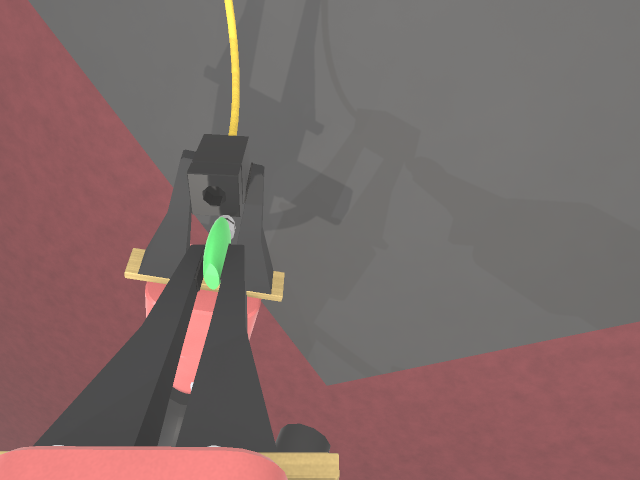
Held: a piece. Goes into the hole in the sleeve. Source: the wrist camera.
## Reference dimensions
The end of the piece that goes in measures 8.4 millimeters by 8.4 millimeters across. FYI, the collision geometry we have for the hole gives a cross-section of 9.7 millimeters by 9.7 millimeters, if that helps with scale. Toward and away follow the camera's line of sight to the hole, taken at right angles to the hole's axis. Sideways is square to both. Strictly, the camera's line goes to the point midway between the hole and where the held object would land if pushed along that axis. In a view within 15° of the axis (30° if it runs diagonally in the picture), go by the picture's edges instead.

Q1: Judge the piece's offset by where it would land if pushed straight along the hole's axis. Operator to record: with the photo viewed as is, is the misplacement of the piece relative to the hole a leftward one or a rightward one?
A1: Rightward
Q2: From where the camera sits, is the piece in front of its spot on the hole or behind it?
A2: behind
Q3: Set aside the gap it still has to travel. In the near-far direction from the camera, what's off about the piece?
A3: It's too far from the camera.
